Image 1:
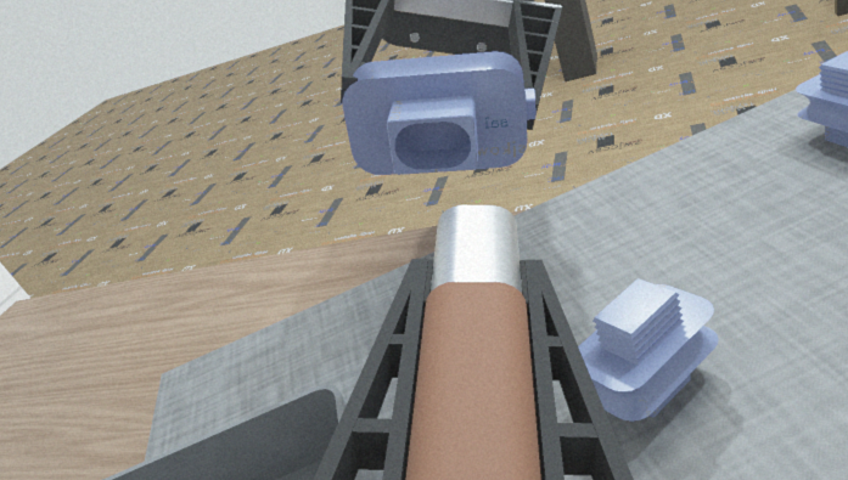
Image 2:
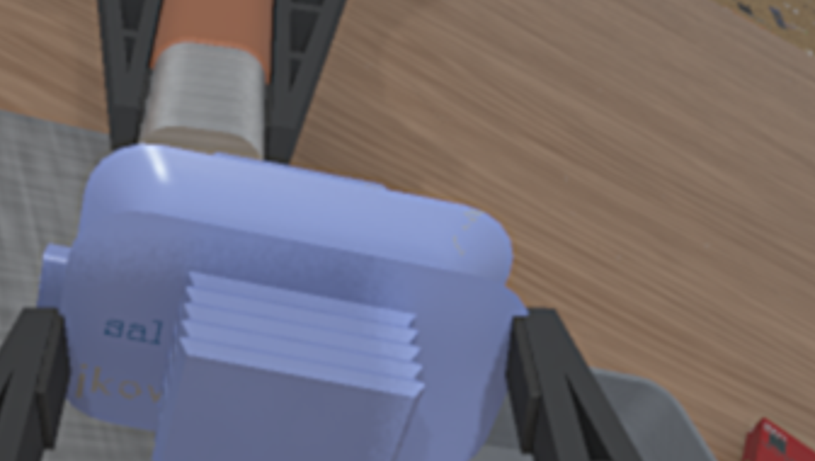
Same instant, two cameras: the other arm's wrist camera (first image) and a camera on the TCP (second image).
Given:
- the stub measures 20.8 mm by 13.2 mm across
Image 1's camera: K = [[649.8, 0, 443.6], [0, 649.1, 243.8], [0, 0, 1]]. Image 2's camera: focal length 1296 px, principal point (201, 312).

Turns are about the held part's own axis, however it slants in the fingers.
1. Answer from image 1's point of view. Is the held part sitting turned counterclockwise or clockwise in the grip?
counterclockwise
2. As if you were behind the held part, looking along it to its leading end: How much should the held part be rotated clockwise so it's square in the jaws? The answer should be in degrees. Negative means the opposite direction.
-13
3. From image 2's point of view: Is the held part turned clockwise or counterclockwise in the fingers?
clockwise
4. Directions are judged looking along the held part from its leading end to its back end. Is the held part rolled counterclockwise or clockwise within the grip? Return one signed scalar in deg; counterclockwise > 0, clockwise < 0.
13
